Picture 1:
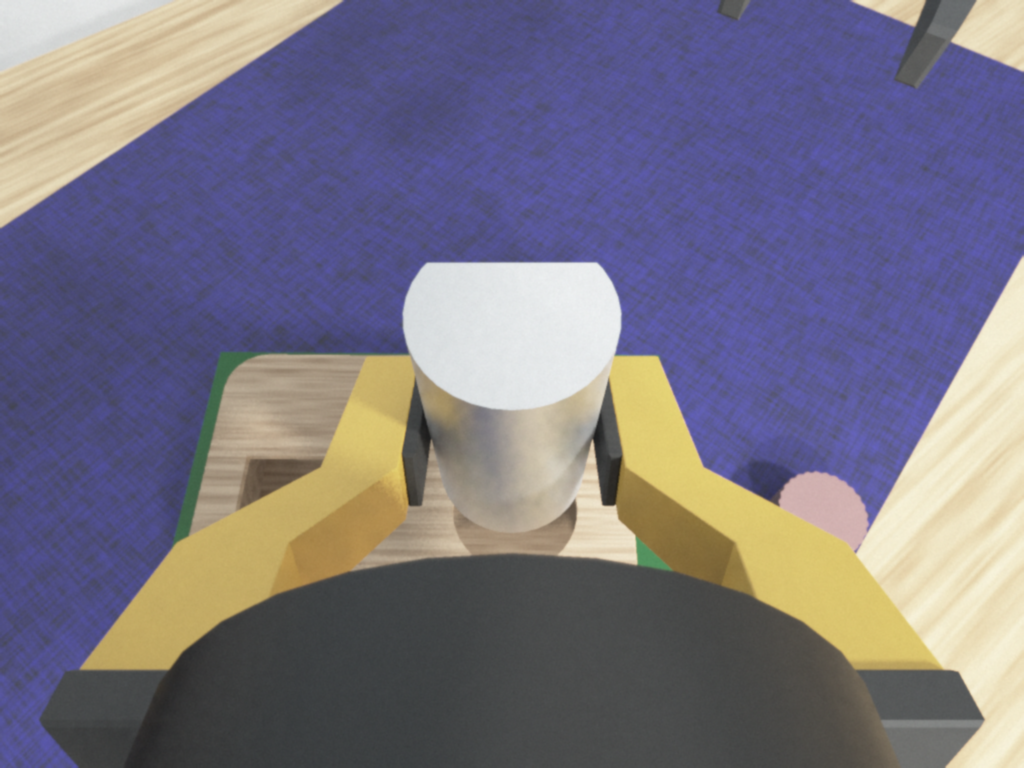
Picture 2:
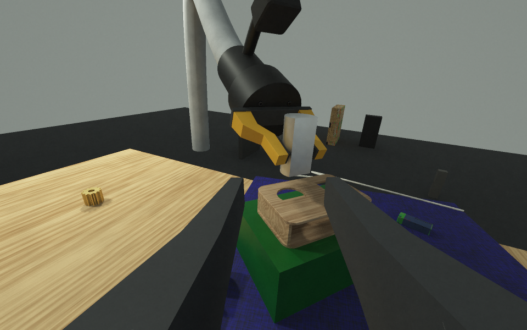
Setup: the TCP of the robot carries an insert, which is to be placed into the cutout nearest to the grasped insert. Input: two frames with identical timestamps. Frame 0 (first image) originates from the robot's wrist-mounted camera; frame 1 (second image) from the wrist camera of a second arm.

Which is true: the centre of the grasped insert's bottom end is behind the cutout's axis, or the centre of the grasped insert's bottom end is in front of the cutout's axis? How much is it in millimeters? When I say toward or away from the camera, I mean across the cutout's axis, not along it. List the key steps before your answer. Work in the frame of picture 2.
Picture 2: bottom at [294, 171], cutout at [291, 194]
Picture 1: bottom at [512, 462], cutout at [514, 508]
Let g be the gap along the axis, d the offset away from picture 2's camera, and s the offset to the right in picture 2
s ≈ 1.2 mm
In picture 2 it looks 22.2 mm out along the axis: 0.87 g + 0.49 d = 22.2
In picture 1 it looks 9.0 mm out along the axis: 0.31 g - 0.77 d + 0.55 s = 9.0
Solving: g = 25.8 mm, d = -0.5 mm
Final answer: 0.5 mm in front
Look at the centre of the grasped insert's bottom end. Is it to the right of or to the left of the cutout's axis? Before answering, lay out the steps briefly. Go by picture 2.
Bottom at [294, 171], cutout at [291, 194]
Gap along the axis ≈ 25.8 mm
Pushed straight in, it lands at [292, 194]
Its miss has a component of 1.2 px to the right
Scale that way ≈ 1.0 px/mm
Offset = 1.2 / 1.0 = 1.2 mm
Final answer: Right
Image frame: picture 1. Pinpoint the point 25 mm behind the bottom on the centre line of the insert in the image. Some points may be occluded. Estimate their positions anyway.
[512, 406]
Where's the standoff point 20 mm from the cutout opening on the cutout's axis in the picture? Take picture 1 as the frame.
[515, 477]
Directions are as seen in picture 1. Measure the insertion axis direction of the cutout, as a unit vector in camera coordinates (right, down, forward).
[0.00, 0.48, 0.88]
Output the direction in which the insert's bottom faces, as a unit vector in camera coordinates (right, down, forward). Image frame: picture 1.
[0.00, 0.48, 0.88]
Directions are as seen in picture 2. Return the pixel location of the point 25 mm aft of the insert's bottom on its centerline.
[297, 146]
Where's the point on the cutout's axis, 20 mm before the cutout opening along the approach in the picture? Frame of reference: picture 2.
[293, 176]
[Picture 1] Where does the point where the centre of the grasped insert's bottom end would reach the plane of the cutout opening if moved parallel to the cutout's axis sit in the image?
[512, 503]
